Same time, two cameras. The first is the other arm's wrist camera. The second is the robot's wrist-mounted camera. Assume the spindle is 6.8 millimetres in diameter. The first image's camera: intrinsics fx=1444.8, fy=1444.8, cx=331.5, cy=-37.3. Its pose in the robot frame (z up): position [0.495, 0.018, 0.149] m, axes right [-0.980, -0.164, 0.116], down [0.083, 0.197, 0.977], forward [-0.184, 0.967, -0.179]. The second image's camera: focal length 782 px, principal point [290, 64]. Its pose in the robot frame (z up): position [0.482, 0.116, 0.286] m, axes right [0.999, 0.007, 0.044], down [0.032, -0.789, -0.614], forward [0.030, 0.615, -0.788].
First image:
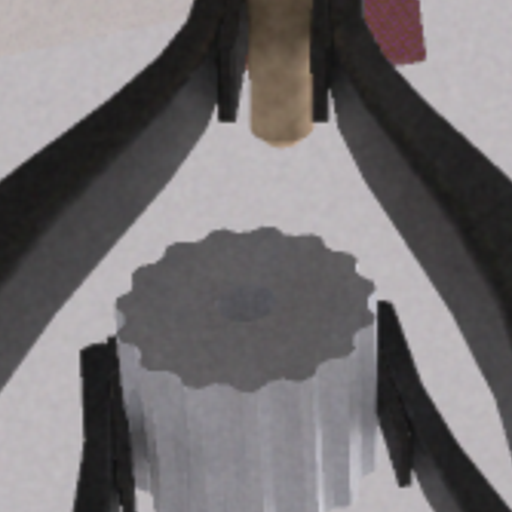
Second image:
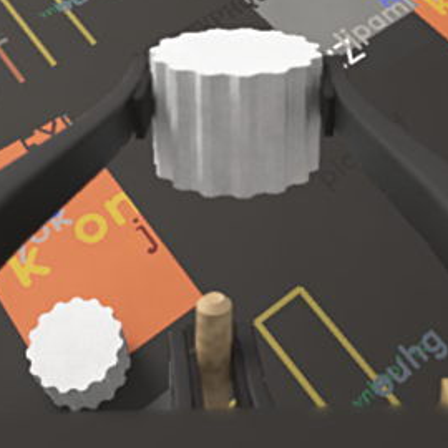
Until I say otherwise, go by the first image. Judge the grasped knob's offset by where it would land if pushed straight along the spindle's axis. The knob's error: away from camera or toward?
Away from the camera.
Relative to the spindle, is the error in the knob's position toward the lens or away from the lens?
Away from the lens
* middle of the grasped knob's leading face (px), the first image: [246, 302]
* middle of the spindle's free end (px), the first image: [282, 139]
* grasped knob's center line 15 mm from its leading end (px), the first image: [252, 401]
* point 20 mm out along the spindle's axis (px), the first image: [284, 290]
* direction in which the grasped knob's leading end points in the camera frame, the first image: [-0.02, -0.91, -0.41]
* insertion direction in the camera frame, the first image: [0.00, -0.91, -0.41]
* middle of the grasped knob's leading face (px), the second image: [237, 161]
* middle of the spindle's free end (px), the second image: [214, 297]
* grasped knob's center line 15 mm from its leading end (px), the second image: [236, 86]
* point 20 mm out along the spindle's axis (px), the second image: [215, 203]
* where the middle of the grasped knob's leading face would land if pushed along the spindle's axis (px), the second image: [234, 279]
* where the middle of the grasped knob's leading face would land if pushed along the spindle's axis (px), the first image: [240, 113]
